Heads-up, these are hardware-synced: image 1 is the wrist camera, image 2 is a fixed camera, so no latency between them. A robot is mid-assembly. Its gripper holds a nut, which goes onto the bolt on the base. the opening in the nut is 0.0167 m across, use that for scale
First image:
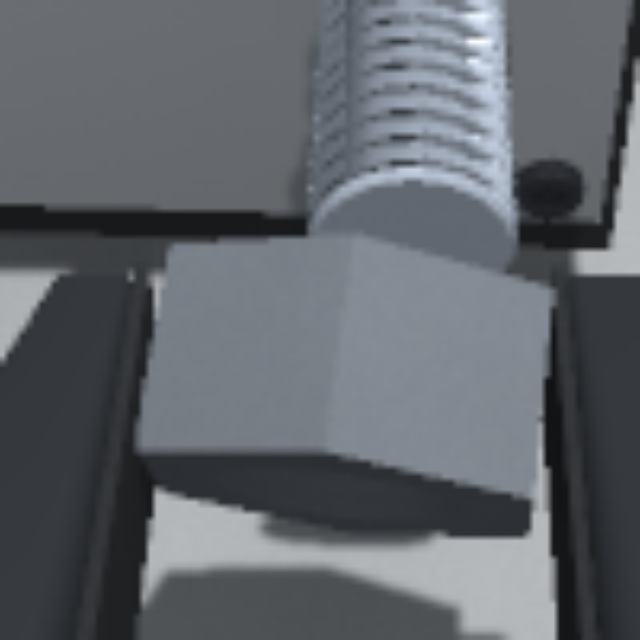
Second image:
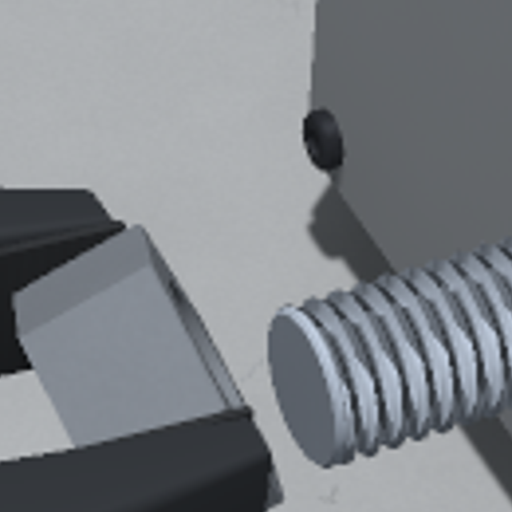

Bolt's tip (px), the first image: (412, 248)
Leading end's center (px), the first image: (365, 294)
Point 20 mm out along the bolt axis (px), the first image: (412, 483)
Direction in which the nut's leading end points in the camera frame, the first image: [0.12, -0.88, 0.46]
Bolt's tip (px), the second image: (301, 389)
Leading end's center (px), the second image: (212, 360)
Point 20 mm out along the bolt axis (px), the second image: (103, 452)
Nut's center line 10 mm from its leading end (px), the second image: (118, 413)
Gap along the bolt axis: 8 mm
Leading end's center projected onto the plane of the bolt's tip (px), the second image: (287, 337)
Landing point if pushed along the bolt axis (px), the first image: (367, 212)
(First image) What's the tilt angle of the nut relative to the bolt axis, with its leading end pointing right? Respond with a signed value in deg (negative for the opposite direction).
6
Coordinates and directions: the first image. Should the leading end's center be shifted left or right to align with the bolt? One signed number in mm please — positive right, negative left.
3
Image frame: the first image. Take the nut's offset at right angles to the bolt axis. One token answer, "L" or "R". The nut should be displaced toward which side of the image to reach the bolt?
R
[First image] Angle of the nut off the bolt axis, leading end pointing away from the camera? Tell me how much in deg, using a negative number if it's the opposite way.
-25
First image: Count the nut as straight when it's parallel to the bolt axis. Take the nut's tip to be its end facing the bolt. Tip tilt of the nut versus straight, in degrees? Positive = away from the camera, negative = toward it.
-25°
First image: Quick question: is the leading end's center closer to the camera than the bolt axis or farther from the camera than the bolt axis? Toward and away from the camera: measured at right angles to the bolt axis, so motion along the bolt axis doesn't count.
Closer
